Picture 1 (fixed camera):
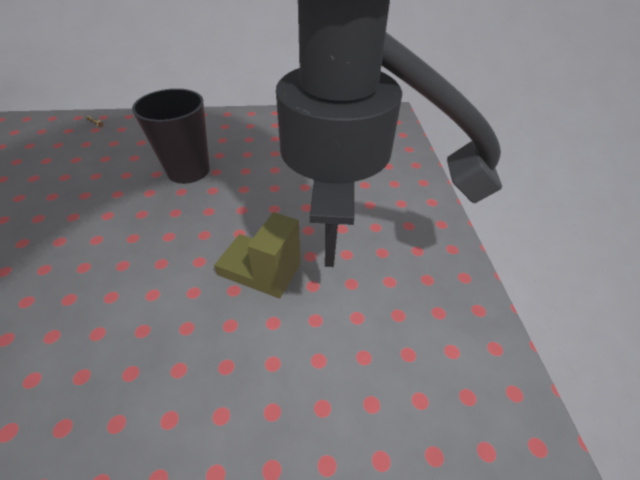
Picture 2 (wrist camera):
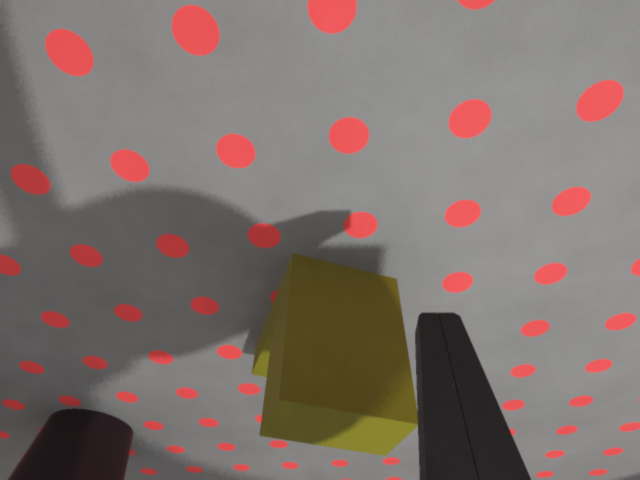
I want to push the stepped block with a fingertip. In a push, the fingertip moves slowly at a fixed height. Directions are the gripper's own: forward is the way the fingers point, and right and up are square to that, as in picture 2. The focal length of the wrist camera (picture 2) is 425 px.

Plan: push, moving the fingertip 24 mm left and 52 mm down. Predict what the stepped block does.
It slides along with almost no turn.
